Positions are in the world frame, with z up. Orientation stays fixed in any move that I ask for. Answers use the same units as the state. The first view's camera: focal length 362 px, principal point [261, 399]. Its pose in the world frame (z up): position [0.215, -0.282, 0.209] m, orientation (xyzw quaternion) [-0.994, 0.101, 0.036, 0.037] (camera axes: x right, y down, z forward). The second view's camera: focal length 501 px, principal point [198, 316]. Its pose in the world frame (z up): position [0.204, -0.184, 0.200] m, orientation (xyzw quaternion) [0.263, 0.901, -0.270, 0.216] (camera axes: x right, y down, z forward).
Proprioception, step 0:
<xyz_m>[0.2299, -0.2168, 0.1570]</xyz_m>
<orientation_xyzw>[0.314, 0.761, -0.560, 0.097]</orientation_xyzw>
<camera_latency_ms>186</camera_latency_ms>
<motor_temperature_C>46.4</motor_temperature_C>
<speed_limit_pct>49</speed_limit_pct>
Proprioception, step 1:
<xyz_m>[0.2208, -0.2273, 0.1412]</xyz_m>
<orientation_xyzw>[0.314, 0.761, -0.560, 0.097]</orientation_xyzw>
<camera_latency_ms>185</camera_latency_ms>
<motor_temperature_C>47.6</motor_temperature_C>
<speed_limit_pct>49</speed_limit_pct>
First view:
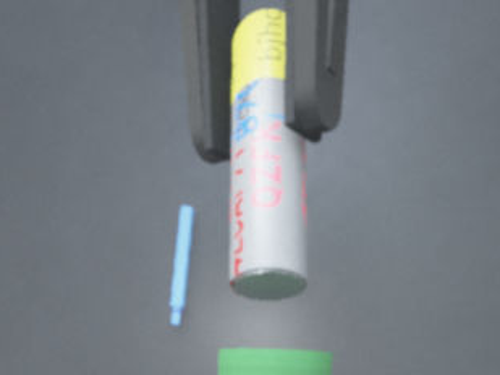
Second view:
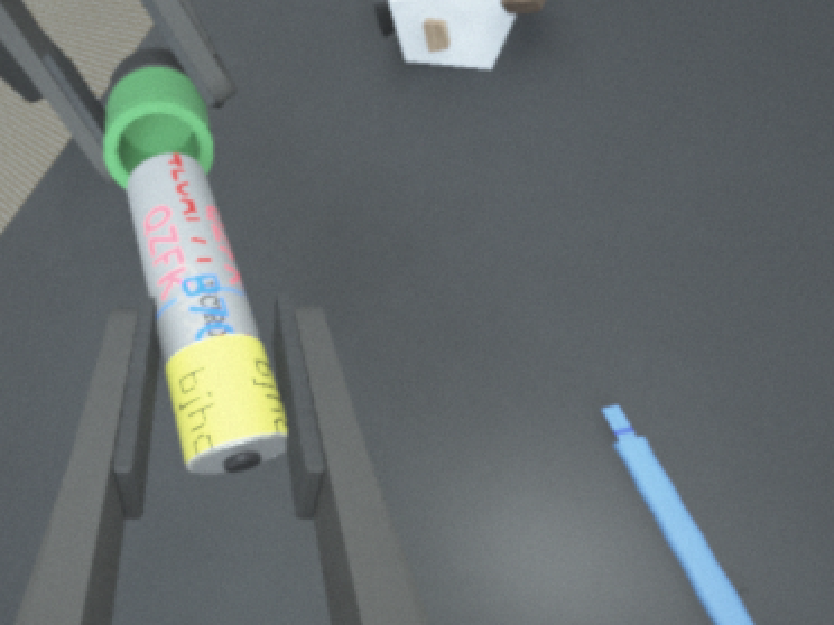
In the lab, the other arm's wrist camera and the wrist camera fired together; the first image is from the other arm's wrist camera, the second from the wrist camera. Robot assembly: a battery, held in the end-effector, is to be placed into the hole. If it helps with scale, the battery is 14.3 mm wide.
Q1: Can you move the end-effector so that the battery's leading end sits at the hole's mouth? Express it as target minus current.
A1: [-0.0011, -0.0116, -0.0025]
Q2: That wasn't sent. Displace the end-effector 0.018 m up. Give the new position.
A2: [0.2208, -0.2273, 0.1592]
